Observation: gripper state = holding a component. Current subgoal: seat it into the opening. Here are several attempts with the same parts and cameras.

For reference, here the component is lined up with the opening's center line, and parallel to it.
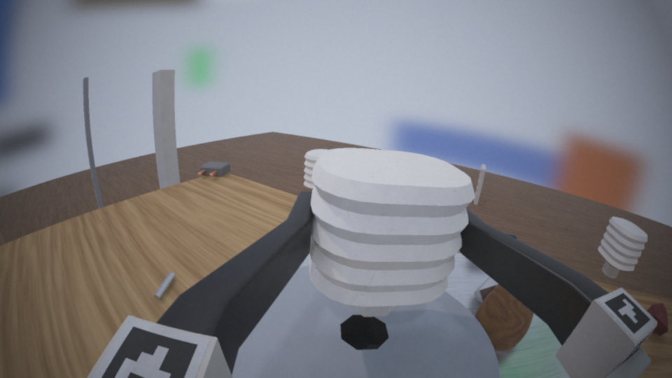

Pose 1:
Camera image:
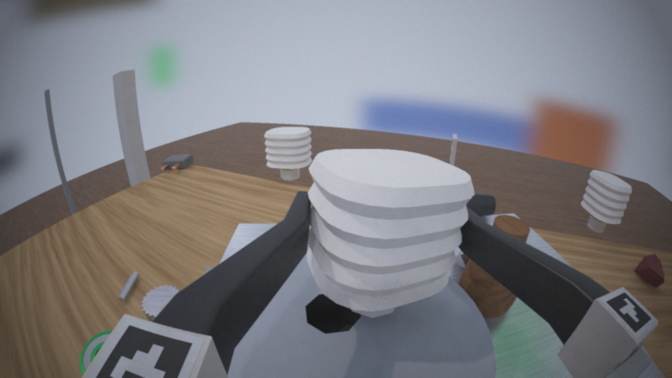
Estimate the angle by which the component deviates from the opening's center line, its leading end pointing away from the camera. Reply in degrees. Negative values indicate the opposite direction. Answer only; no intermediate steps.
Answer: -4
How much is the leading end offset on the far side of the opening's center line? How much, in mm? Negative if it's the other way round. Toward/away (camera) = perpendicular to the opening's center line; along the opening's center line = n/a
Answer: 5.5
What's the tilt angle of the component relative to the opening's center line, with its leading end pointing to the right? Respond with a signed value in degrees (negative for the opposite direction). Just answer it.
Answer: -3
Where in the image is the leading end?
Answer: [371, 298]
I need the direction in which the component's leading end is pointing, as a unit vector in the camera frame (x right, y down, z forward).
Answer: [-0.06, 0.94, 0.34]

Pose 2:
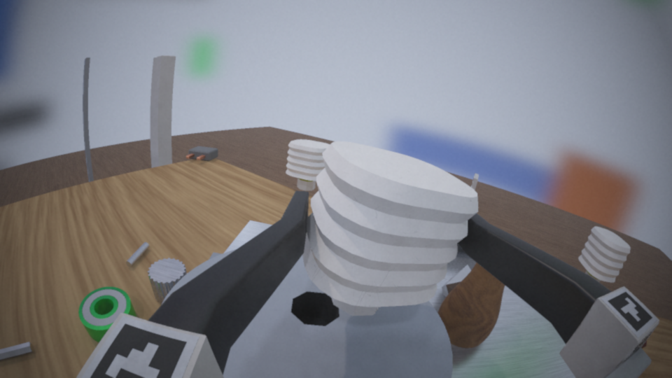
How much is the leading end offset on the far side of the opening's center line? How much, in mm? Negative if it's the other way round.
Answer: -5.5
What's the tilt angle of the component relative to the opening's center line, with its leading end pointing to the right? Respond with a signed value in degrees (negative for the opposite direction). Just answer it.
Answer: -7
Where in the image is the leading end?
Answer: [354, 297]
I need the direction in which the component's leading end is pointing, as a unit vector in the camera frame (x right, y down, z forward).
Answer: [-0.25, 0.91, 0.33]

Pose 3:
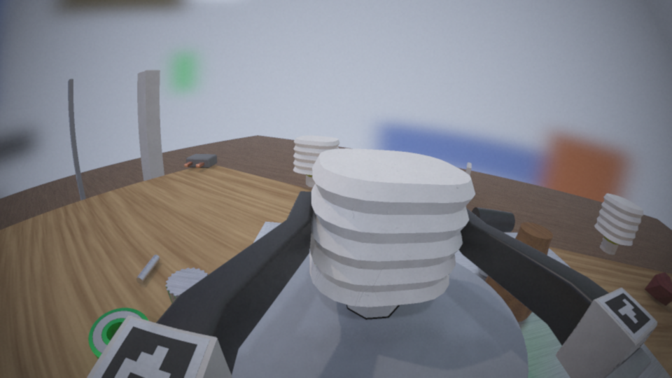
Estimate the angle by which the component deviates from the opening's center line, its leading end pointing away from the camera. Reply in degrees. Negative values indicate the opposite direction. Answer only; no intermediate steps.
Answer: 0
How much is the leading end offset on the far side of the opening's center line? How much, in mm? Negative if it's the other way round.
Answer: 0.0
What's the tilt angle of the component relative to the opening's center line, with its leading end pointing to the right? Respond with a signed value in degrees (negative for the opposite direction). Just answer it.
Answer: 0
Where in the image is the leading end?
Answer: [371, 299]
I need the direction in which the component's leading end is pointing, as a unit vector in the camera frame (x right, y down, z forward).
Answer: [-0.06, 0.95, 0.32]

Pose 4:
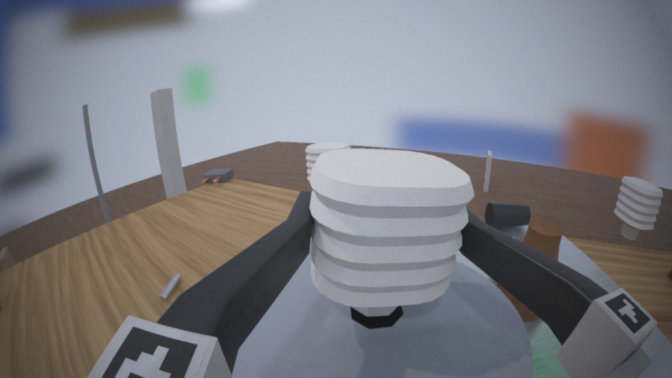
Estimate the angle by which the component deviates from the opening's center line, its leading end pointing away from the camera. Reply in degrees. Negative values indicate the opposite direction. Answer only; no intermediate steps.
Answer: 1
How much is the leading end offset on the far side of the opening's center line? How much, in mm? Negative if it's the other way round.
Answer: 1.2
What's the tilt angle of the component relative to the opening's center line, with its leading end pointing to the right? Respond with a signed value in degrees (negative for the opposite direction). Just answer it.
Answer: -4
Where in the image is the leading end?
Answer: [374, 298]
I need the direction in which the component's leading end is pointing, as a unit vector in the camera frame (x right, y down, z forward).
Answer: [-0.03, 0.94, 0.35]

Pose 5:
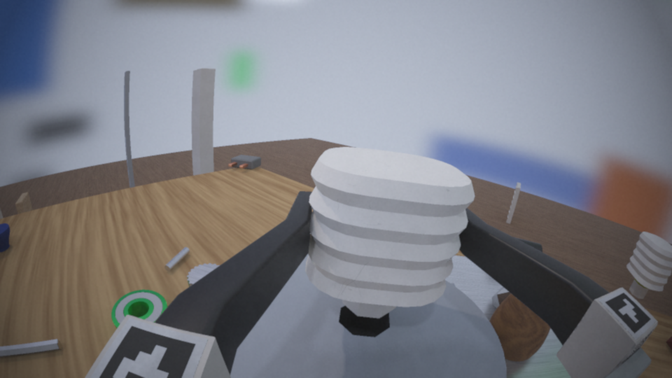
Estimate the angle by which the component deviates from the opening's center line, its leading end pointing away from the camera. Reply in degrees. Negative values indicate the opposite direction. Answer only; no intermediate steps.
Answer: 0
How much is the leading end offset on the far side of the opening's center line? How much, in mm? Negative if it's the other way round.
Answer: 0.0
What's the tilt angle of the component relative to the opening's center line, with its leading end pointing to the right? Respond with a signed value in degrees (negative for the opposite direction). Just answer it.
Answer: 0
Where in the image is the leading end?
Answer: [368, 299]
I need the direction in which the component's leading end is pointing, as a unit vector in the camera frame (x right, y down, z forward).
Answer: [-0.09, 0.95, 0.31]

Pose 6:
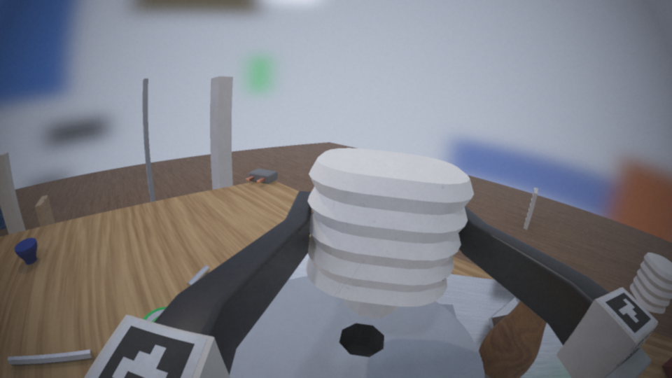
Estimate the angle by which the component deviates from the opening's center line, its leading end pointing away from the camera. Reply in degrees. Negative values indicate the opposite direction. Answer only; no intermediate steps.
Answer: 0
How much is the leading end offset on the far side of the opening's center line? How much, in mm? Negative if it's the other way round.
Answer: -6.0
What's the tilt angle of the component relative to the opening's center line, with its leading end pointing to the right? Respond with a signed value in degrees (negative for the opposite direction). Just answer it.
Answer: 0
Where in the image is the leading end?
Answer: [370, 300]
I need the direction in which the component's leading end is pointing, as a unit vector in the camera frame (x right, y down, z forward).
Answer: [-0.07, 0.95, 0.30]

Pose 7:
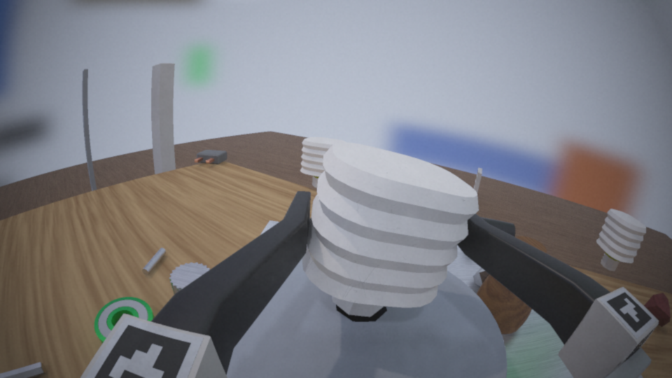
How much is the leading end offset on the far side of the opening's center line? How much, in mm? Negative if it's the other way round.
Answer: -3.7
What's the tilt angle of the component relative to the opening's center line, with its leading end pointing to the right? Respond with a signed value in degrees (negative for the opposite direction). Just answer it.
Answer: -8
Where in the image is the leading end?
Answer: [356, 297]
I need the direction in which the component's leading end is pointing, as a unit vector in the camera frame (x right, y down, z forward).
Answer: [-0.23, 0.92, 0.33]
